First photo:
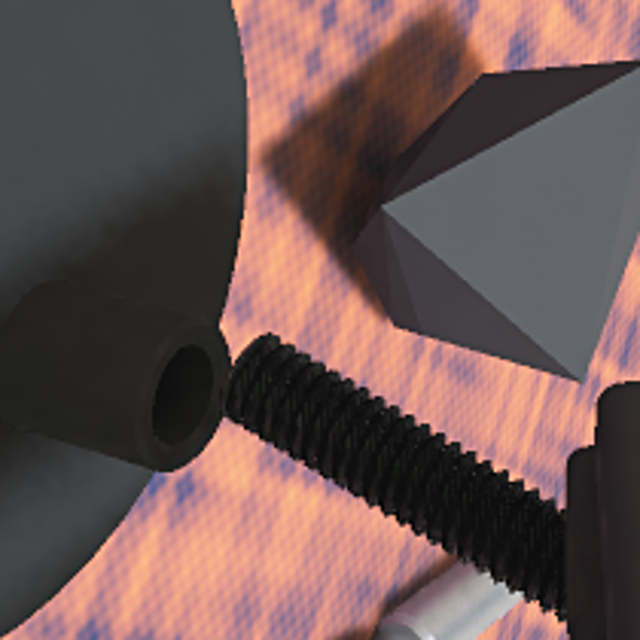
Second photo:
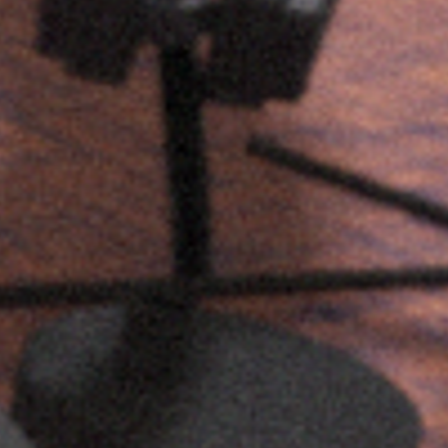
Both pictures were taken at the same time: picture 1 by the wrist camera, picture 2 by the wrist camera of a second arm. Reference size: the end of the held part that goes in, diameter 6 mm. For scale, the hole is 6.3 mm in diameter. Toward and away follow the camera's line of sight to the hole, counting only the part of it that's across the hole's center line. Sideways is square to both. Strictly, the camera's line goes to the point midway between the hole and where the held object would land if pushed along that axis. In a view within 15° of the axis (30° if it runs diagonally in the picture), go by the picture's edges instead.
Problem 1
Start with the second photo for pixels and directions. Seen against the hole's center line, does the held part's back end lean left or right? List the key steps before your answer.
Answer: Tip at (194, 276)
30 mm back along its center line: (179, 57)
If it were straight, that would be at (253, 59)
The difference has a component of 73.2 px left
At about 8.11 px/mm, that's 73.2 / 8.11 = 9.0 mm
Its back end leans asin(9.0 / 30) = 17° that way, so its tip points right
So: left

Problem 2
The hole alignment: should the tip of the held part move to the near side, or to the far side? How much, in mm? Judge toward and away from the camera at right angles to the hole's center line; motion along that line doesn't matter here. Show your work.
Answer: The second photo: tip at (194, 276), hole at (166, 301)
The first photo: tip at (246, 373), hole at (189, 396)
Let g be the gap along the axis, d the offset away from the second photo's camera, and s the offset to the right in the second photo
s ≈ 2.7 mm
In the second photo it looks 4.0 mm out along the axis: 0.93 g + 0.36 d = 4.0
In the first photo it looks 2.8 mm out along the axis: 0.84 g - 0.41 d - 0.36 s = 2.8
Solving: g = 4.4 mm, d = -0.2 mm
So: far side, 0.2 mm

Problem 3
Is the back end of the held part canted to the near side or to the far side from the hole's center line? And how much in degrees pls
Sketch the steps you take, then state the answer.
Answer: If it were straight, the held part would be seen about 70° from end-on
It's seen about 72° from end-on
Its back end leans 72 - 70 = 2° to the far side, so its tip points to the near side
So: far side, 2°
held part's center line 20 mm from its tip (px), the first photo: (527, 542)
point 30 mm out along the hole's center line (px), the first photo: (631, 523)
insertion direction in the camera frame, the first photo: [-0.88, -0.18, 0.43]
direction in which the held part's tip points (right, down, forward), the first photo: [-0.84, -0.45, 0.29]
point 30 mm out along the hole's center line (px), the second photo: (222, 88)
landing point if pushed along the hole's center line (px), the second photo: (186, 306)
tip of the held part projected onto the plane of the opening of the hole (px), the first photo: (186, 357)
